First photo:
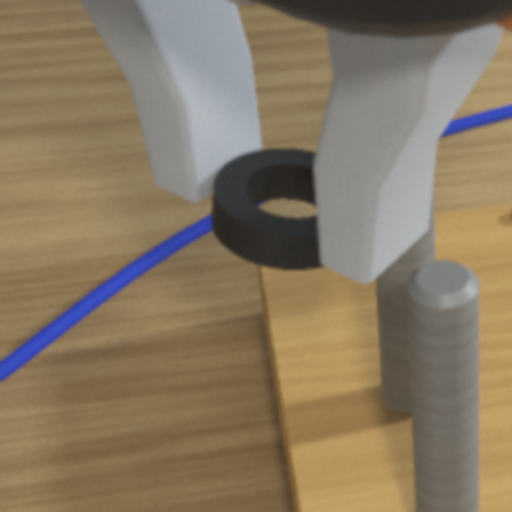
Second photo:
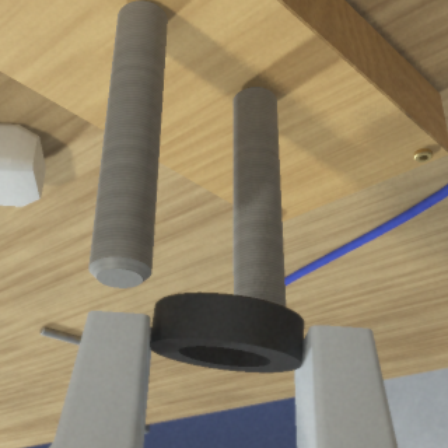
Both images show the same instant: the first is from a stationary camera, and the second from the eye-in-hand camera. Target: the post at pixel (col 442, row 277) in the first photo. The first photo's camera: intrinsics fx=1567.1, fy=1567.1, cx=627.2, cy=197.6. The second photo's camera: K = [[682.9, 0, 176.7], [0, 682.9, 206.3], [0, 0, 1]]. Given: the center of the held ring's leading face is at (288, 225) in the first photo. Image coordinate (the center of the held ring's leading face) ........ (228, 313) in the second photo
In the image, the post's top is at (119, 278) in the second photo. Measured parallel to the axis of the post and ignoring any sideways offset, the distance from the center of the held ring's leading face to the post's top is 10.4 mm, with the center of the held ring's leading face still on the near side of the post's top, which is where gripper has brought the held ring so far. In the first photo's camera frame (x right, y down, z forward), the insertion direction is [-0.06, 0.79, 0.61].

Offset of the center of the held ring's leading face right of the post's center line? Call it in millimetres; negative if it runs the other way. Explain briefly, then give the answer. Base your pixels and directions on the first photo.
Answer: Leading end at (288, 225), post at (442, 277)
Gap along the axis ≈ 10.4 mm
Pushed straight on, it lands at (293, 282)
Its miss has a component of 149.2 px left
Scale that way ≈ 7.02 px/mm
Offset = 149.2 / 7.02 = 21.3 mm
Answer: -21.3
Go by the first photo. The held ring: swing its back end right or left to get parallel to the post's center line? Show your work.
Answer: Leading end at (288, 225)
10 mm back along its center line: (294, 166)
If it were straight, that would be at (282, 168)
The difference has a component of 11.7 px right
At about 7.52 px/mm, that's 11.7 / 7.52 = 1.6 mm
Its back end leans asin(1.6 / 10) = 9° that way, so its leading end points left
Answer: left
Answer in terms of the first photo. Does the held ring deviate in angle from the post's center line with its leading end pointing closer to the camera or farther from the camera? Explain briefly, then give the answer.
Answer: Leading end at (288, 225)
10 mm back along its center line: (294, 166)
If it were straight, that would be at (282, 168)
The difference has a component of 2.0 px farther from the camera
At about 4.4 px/mm, that's 2.0 / 4.4 = 0.5 mm
Its back end leans asin(0.5 / 10) = 3° that way, so its leading end points closer to the camera
Answer: closer
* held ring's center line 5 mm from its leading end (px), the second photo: (225, 349)
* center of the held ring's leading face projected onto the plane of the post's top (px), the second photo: (228, 248)
